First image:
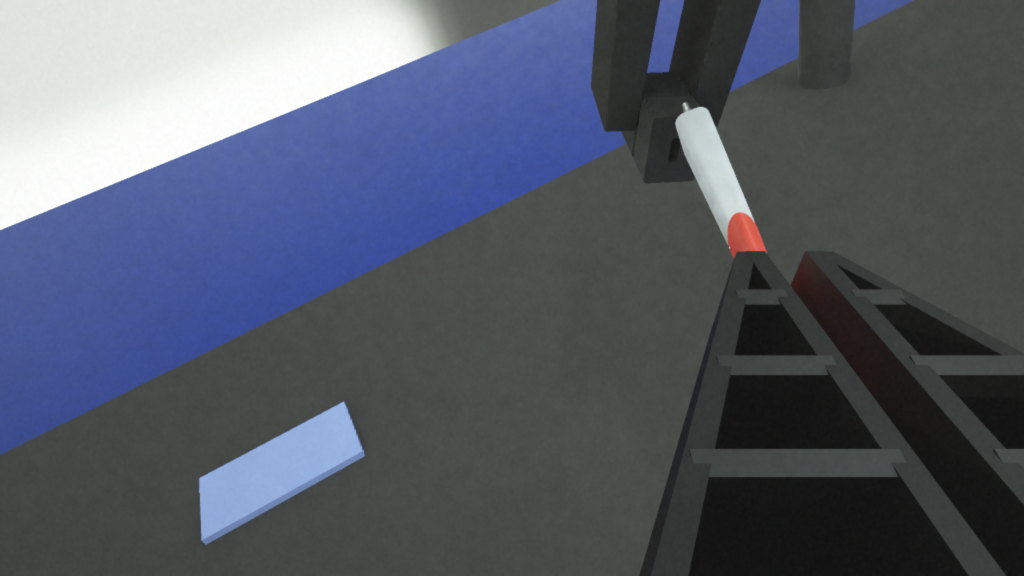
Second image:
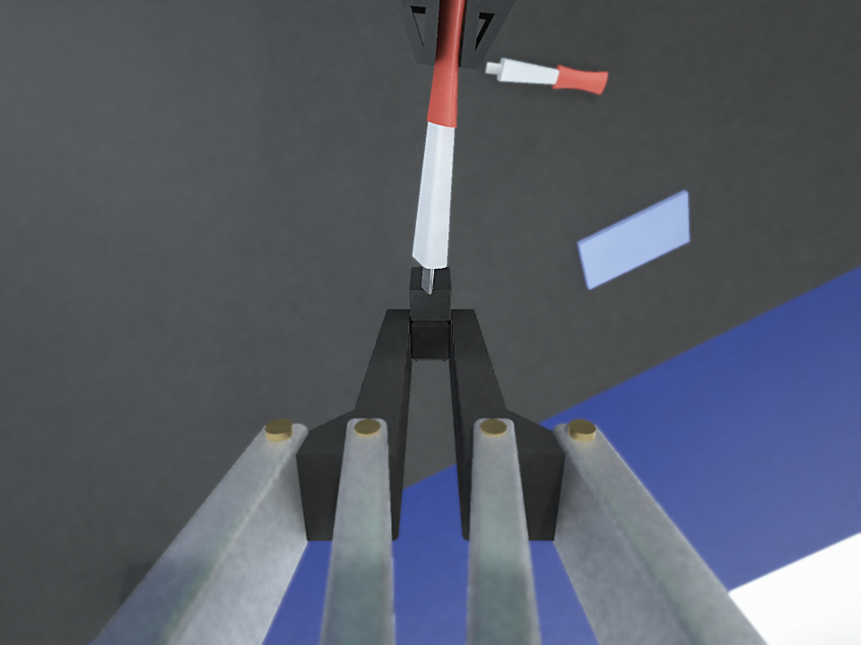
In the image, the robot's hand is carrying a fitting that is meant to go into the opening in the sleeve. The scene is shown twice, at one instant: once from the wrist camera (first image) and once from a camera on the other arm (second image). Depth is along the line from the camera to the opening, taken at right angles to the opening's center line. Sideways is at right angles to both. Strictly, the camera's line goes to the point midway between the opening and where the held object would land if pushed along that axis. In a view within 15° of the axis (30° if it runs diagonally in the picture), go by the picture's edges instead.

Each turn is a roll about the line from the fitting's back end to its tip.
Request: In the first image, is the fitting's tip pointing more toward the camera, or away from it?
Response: away
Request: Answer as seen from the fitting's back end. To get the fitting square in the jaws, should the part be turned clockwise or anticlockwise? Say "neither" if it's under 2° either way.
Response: clockwise
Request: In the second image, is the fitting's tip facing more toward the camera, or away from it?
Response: away
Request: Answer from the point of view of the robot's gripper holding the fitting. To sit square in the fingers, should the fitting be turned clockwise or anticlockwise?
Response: clockwise
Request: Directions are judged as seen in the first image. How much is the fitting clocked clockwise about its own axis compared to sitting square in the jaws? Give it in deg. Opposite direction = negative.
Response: -25
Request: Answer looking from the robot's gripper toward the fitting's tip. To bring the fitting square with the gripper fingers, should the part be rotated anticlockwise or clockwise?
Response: clockwise
